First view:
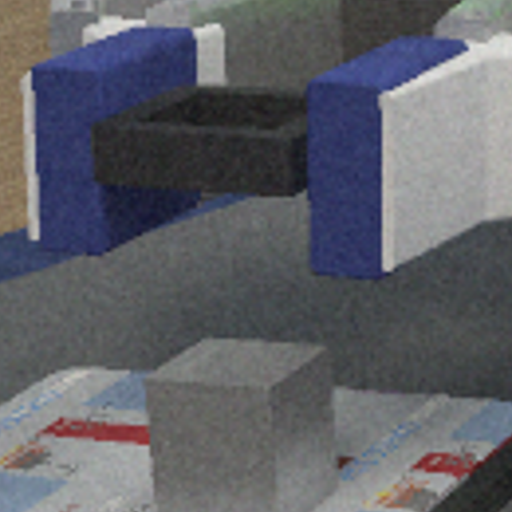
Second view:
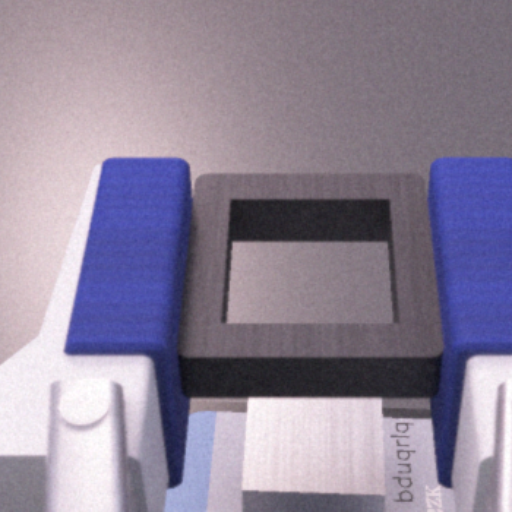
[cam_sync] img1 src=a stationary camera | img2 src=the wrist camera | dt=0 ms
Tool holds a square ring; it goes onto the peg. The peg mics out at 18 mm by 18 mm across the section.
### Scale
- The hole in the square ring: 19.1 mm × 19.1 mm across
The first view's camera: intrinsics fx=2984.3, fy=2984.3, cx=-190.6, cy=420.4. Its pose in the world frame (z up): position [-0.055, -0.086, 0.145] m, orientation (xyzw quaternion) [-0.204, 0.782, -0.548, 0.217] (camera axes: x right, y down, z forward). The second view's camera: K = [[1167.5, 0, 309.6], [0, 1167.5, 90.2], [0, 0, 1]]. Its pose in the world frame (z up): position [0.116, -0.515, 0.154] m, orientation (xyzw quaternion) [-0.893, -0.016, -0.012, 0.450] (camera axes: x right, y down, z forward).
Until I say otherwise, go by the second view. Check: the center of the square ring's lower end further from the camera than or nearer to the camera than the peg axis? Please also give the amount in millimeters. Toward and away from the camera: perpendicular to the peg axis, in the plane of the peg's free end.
Nearer, 1.3 mm
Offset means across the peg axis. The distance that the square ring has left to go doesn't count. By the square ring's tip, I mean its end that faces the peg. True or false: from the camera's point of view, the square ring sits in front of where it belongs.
True
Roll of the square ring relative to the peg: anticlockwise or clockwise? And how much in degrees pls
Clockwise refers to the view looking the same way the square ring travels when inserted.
Anticlockwise, 1°
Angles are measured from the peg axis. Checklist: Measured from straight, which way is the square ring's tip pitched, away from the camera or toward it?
The tip is pitched 2° away from the camera.
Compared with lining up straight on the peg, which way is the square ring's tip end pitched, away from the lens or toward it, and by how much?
Away from the lens, 2°
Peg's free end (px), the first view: [237, 362]
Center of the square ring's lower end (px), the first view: [237, 166]
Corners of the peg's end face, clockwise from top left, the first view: [143, 378], [206, 337], [329, 346], [269, 388]
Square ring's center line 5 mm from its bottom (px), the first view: [236, 128]
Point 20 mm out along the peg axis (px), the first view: [225, 214]
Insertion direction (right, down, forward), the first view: [0.12, 0.94, 0.31]
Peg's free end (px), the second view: [314, 432]
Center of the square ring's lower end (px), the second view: [310, 301]
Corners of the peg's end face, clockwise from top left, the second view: [250, 376], [380, 380], [385, 494], [241, 489]
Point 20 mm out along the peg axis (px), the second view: [320, 328]
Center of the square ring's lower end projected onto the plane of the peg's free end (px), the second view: [303, 440]
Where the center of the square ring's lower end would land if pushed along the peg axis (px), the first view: [251, 360]
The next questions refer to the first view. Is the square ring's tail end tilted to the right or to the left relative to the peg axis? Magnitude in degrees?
Right, 3°
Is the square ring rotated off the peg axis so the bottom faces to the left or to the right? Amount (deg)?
Left, 3°
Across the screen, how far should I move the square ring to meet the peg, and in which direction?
1.9 mm to the left
